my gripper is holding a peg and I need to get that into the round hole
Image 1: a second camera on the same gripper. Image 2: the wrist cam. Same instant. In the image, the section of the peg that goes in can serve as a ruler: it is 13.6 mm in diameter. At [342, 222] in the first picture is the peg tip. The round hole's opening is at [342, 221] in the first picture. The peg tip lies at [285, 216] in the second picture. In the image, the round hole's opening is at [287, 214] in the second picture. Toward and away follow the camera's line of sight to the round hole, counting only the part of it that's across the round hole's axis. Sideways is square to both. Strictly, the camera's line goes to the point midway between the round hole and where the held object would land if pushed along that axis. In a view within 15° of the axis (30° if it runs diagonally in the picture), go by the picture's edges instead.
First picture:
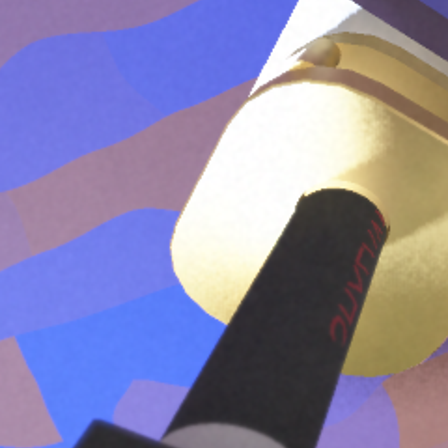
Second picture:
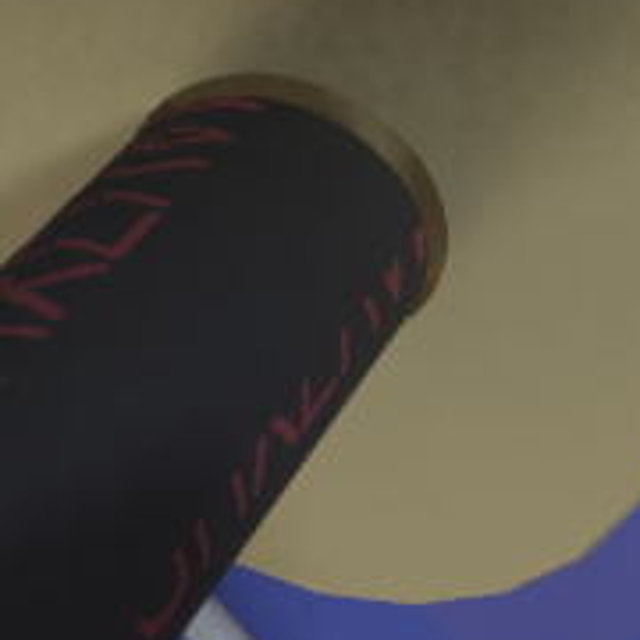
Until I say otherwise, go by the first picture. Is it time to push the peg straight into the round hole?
Yes. It's lined up and straight, so slide it straight in.
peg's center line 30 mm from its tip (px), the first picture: [274, 372]
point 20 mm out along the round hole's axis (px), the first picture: [302, 310]
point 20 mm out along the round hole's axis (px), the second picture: [59, 480]
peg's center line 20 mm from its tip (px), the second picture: [56, 482]
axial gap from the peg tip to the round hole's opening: 0 mm
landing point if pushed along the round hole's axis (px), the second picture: [286, 214]
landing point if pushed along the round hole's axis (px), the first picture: [342, 221]
